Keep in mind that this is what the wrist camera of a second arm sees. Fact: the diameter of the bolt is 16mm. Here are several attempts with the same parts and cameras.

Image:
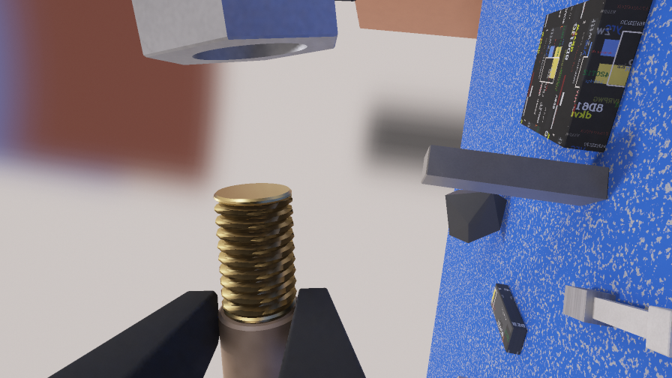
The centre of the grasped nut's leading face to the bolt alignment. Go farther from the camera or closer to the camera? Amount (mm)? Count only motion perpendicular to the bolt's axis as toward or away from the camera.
Farther, 16 mm
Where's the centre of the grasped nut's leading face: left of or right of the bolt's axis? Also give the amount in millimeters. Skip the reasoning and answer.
Right, 1 mm
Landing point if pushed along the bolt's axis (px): (260, 211)

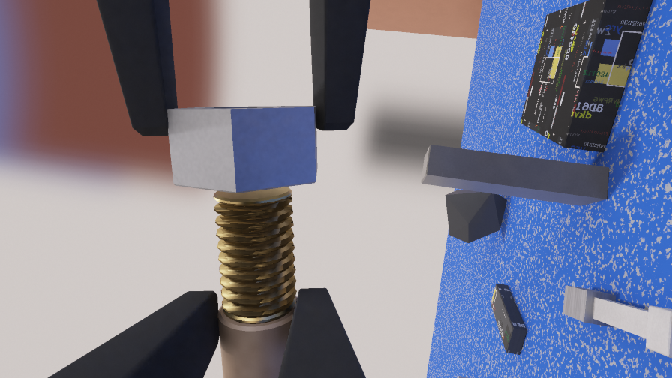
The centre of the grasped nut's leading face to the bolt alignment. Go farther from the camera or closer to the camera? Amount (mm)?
0 mm
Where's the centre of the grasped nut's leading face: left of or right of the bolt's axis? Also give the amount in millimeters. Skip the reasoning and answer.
0 mm
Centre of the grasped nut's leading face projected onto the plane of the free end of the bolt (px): (253, 190)

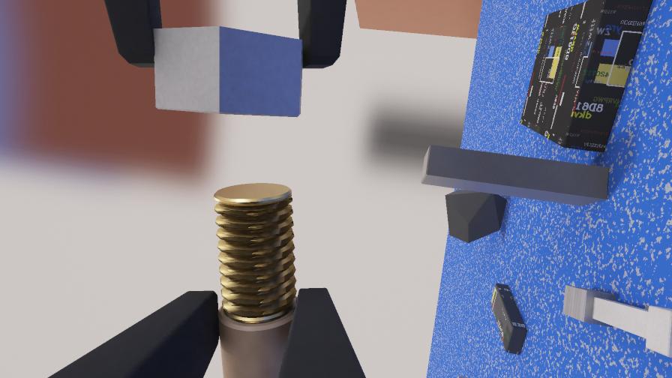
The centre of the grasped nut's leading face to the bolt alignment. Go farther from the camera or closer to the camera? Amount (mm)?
Closer, 4 mm
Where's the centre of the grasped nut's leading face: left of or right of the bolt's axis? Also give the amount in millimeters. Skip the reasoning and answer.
Left, 2 mm
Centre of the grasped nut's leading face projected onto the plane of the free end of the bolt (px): (240, 187)

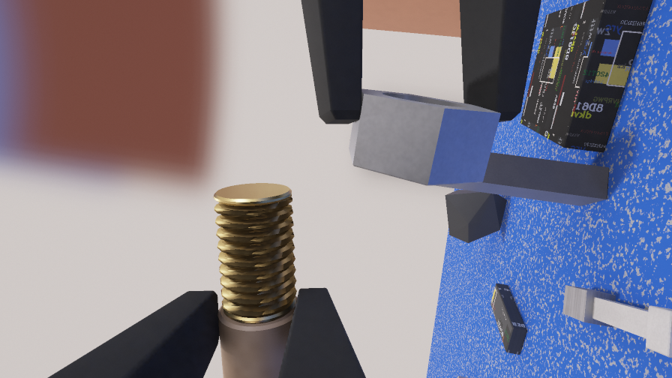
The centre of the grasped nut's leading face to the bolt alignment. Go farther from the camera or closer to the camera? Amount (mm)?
Closer, 5 mm
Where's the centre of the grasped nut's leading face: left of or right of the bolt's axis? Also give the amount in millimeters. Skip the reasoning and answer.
Right, 32 mm
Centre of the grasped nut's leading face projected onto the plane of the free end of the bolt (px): (410, 183)

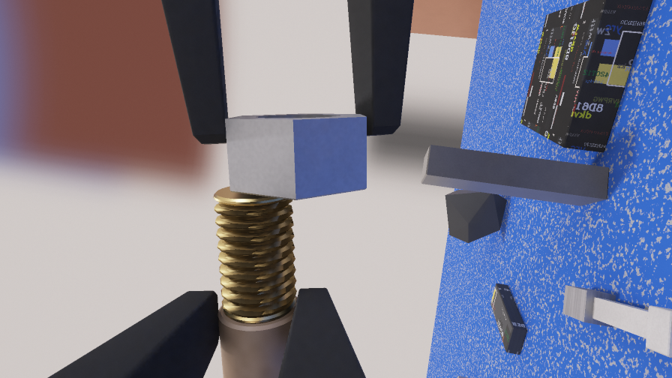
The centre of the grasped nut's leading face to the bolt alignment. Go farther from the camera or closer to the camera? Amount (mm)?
Closer, 1 mm
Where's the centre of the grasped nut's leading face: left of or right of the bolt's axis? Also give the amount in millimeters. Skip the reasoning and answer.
Right, 10 mm
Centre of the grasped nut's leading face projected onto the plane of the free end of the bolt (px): (301, 187)
